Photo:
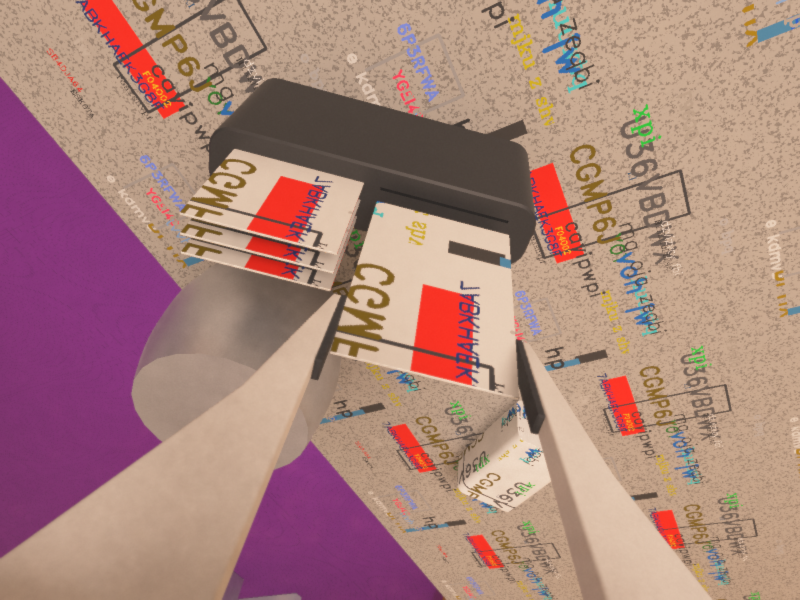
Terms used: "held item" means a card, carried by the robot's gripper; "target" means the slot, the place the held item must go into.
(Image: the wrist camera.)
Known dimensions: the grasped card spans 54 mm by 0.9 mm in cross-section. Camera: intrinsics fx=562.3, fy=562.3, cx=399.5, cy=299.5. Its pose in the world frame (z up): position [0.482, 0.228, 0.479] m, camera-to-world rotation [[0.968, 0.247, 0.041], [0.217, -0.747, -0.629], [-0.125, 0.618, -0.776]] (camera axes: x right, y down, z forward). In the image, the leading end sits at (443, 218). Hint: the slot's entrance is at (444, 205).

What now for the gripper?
It's lined up and straight, so push it straight in.
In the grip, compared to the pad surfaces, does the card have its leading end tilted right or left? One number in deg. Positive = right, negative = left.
-0.4
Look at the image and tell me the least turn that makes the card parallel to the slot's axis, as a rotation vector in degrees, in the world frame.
[0, 0, 0]
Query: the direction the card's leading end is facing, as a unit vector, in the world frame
[-0.01, 0.00, -1.00]
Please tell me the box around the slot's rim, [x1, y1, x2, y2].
[382, 187, 506, 222]
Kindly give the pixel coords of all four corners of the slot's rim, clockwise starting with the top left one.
(383, 187), (506, 220), (505, 222), (382, 190)
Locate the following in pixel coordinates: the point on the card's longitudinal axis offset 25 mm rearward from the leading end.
(439, 253)
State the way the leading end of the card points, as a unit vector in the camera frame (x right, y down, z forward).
[0.12, -0.62, 0.78]
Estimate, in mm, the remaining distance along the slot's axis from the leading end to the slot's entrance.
10.8 mm
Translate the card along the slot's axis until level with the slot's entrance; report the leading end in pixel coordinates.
(444, 205)
